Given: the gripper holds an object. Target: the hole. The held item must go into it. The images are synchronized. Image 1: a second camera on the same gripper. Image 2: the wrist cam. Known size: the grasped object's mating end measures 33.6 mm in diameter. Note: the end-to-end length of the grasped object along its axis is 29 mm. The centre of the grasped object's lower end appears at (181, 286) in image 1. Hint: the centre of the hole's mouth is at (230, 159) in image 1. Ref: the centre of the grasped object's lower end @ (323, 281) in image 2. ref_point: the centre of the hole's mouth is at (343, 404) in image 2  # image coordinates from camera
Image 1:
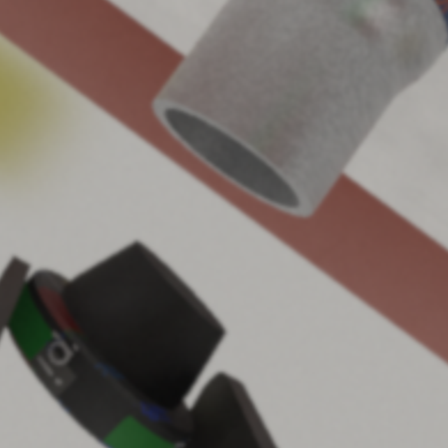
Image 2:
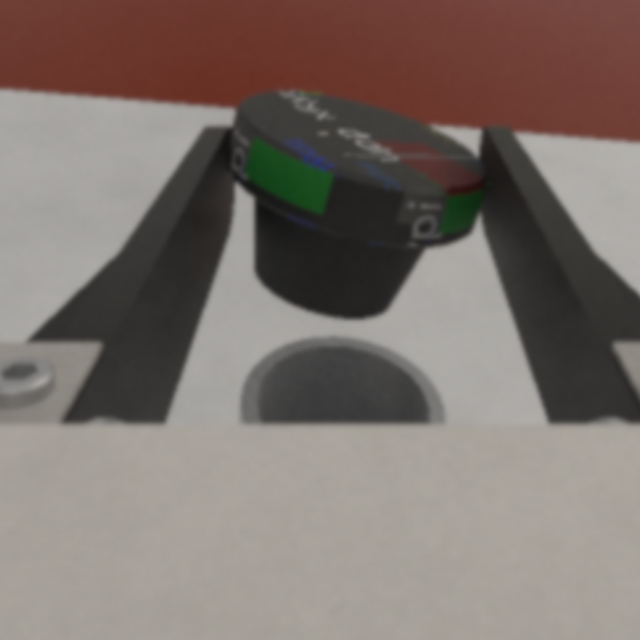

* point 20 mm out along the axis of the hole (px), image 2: (356, 318)
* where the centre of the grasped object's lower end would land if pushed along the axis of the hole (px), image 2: (307, 400)
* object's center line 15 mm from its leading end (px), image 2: (344, 206)
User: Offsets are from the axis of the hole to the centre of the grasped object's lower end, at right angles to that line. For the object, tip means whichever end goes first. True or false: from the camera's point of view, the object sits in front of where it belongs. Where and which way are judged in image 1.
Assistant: False
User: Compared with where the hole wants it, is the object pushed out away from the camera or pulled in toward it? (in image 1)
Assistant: Pushed out
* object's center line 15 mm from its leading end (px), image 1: (129, 336)
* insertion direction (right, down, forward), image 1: [0.59, -0.80, 0.06]
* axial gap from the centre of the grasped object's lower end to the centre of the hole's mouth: 27.2 mm
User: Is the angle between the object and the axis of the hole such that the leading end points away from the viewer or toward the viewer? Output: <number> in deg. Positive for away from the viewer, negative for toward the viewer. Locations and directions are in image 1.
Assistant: -8
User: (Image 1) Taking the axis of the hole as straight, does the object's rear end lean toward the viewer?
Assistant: no
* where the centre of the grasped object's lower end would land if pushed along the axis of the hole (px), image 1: (257, 179)
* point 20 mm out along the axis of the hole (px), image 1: (174, 237)
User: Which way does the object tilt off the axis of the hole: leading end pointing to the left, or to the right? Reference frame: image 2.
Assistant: left
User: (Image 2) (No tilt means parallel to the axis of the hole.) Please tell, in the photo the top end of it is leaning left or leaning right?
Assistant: right
